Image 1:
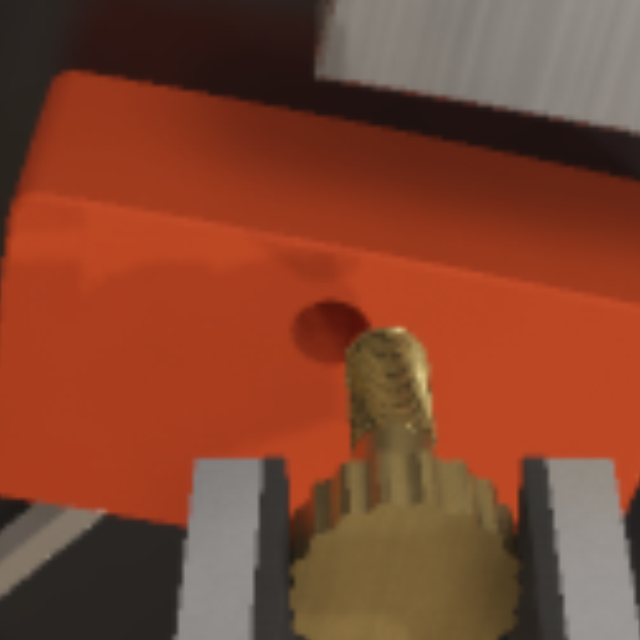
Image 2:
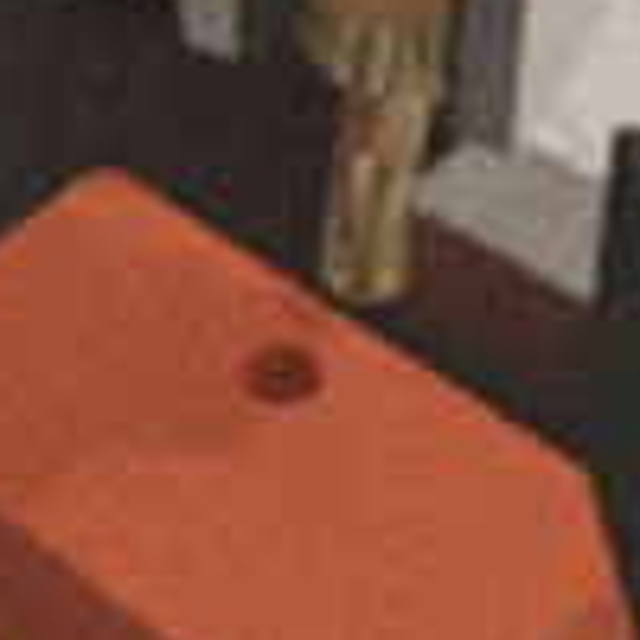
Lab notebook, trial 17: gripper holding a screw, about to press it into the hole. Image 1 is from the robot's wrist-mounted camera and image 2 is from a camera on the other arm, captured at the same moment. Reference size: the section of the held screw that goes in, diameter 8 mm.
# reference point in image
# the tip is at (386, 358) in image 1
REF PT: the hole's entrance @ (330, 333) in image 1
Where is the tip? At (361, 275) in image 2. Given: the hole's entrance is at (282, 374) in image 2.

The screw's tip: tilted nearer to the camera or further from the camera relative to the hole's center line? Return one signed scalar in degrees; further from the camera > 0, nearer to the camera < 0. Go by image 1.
5.5
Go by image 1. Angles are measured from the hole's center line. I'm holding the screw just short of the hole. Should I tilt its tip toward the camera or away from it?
Toward the camera.
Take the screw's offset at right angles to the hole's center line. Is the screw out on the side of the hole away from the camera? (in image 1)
No
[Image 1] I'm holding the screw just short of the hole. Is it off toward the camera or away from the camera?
It's off toward the camera.
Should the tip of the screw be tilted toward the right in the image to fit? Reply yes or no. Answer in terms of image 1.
yes
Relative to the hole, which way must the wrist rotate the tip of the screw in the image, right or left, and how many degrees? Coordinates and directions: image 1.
Right, 1.8 degrees
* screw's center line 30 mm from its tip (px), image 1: (401, 548)
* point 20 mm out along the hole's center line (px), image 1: (327, 456)
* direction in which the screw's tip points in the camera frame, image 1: [-0.04, -0.61, 0.79]
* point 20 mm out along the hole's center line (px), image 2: (286, 230)
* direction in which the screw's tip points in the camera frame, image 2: [-0.06, 0.85, 0.53]
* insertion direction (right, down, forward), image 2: [0.01, 0.81, 0.58]
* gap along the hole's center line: 11.9 mm
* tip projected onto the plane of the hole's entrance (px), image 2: (357, 359)
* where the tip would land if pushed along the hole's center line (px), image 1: (385, 289)
